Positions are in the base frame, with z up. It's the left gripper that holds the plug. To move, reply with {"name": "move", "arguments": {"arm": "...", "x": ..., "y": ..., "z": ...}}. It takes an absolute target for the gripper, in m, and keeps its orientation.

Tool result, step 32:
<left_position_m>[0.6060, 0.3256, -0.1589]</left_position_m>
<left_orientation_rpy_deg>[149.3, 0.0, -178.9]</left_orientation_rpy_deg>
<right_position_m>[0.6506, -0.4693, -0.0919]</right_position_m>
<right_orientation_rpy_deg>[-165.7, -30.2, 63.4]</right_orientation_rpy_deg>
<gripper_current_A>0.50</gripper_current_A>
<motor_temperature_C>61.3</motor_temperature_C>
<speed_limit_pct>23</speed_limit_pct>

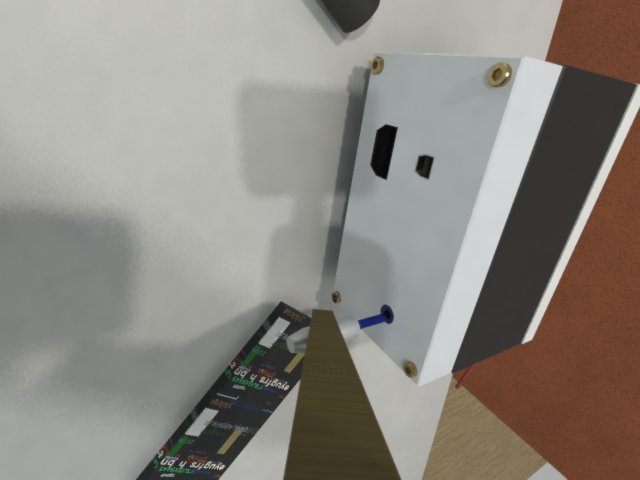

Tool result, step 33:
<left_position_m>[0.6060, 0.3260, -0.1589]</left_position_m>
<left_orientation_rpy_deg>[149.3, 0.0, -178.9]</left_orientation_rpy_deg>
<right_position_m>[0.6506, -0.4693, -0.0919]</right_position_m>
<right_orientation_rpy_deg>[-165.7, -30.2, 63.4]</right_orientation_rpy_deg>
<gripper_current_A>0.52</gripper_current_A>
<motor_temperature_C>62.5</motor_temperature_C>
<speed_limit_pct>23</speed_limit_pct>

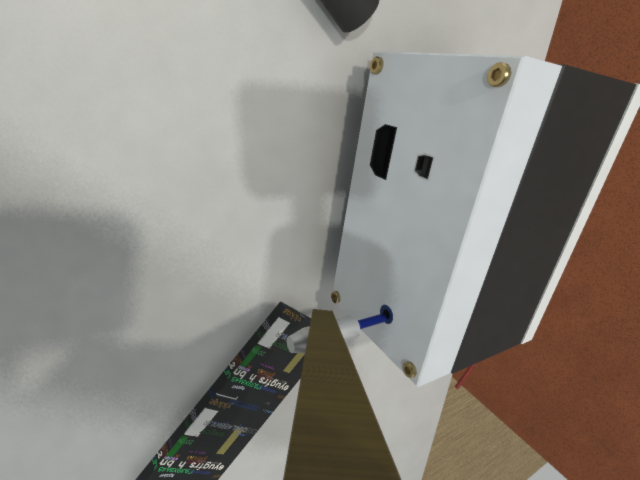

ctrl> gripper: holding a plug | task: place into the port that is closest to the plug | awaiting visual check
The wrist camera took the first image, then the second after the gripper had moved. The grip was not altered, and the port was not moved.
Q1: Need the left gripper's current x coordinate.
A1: 0.6060
